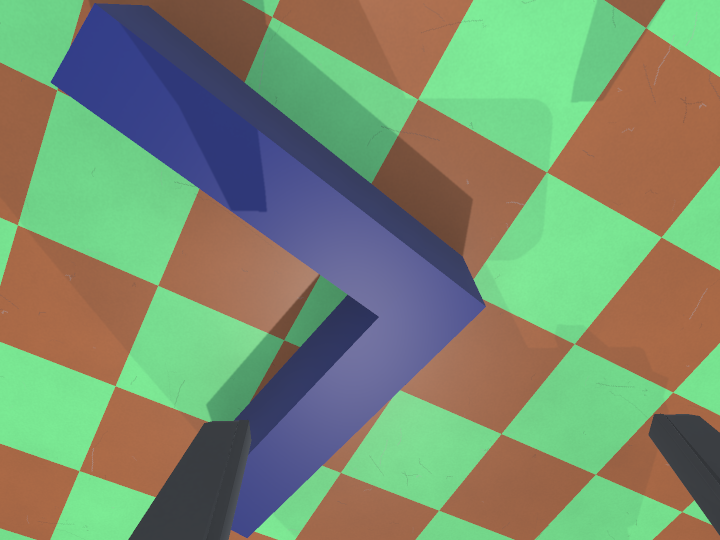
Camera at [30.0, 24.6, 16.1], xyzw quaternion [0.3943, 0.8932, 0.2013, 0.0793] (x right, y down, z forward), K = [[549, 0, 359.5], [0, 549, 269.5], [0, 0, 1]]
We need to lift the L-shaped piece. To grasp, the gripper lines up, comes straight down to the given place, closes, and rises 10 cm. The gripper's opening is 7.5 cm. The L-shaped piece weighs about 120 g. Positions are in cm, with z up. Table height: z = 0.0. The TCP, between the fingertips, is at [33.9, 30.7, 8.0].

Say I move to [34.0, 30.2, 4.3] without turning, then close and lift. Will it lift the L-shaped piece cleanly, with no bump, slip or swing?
No

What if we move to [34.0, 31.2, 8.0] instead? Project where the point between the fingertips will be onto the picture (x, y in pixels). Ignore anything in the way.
[467, 443]
